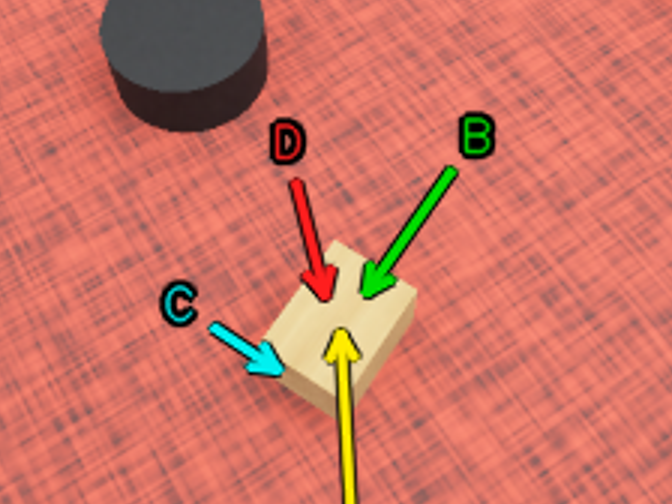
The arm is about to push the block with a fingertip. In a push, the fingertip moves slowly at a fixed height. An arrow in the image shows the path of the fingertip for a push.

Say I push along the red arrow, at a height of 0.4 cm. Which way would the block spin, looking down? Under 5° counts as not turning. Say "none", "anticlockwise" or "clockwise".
clockwise
